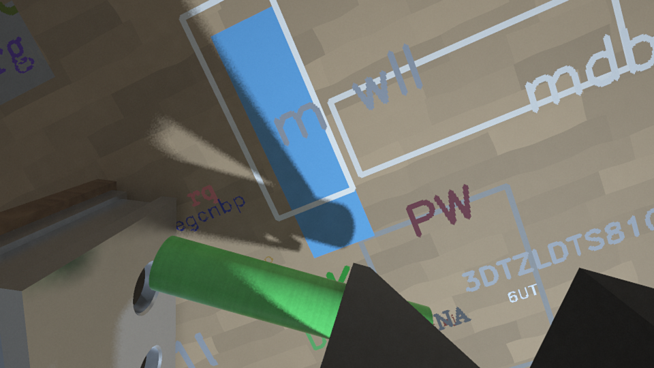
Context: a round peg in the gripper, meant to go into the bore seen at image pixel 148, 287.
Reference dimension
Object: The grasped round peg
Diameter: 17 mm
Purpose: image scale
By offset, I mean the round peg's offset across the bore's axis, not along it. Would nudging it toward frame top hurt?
Yes
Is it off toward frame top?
Yes
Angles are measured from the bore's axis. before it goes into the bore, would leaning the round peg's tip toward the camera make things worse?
yes
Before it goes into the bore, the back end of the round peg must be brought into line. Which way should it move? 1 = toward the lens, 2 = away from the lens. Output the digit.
1
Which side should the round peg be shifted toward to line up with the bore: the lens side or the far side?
the far side
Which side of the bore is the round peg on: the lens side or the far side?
the lens side
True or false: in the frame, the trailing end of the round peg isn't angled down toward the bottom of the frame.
False
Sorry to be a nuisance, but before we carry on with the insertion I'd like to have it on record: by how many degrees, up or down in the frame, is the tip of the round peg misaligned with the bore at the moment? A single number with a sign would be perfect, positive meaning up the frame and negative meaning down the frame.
+8°
